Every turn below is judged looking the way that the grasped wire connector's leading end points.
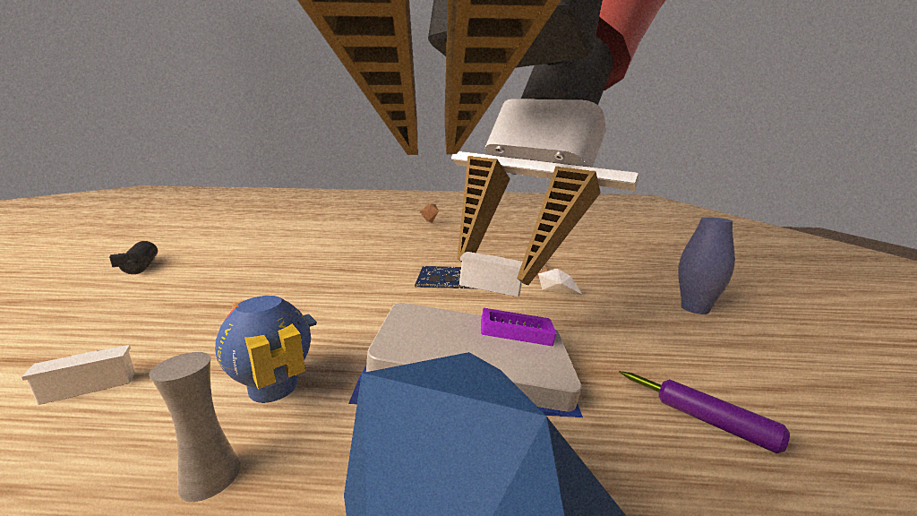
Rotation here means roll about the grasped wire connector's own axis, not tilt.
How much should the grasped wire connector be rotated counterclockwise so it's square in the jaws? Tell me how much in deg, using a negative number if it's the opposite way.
-21

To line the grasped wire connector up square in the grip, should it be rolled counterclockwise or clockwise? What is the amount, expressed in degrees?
clockwise, 21 deg
